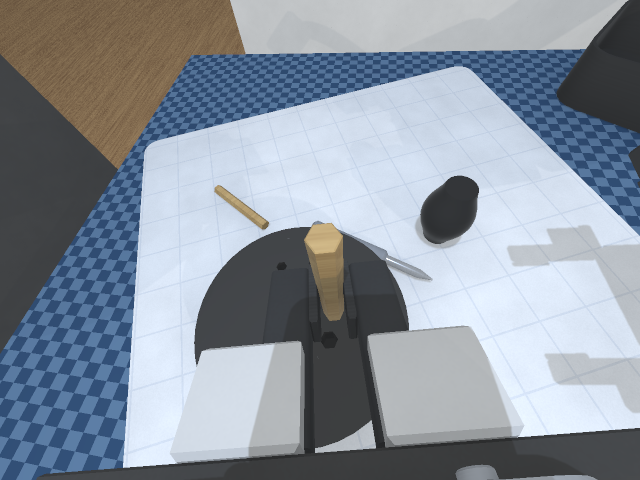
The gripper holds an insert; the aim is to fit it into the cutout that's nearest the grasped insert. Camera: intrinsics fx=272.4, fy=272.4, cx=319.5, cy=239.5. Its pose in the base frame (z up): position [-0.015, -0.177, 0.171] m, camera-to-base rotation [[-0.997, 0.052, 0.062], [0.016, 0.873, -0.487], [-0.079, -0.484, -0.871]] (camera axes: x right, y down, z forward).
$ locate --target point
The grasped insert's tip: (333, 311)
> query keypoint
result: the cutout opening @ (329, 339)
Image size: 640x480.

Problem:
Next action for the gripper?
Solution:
Move the insert 3.8 mm to the left and 4.2 mm toward the bottom of the picture. Then guide it straight in.
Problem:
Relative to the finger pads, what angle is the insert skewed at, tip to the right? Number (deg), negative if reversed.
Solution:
0
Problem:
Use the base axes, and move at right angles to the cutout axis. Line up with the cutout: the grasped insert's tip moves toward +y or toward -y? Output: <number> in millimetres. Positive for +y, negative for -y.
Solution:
4.1
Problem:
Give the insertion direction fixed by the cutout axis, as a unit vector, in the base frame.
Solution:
[0.00, 0.00, -1.00]
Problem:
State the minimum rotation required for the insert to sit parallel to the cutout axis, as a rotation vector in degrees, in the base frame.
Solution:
[0, 0, 0]
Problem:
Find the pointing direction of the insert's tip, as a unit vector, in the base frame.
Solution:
[0.00, 0.00, -1.00]
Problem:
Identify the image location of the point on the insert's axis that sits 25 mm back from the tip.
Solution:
(330, 290)
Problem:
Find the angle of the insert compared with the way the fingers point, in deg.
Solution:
68
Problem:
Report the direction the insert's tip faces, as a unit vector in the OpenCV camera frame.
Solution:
[0.08, 0.48, 0.87]
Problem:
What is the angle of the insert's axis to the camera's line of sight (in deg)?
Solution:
14
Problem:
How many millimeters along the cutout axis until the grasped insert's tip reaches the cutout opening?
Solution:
Unclear from nearly end-on: about 37 to 52 mm. A side view would help.
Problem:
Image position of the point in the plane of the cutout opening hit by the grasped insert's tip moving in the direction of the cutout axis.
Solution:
(336, 331)
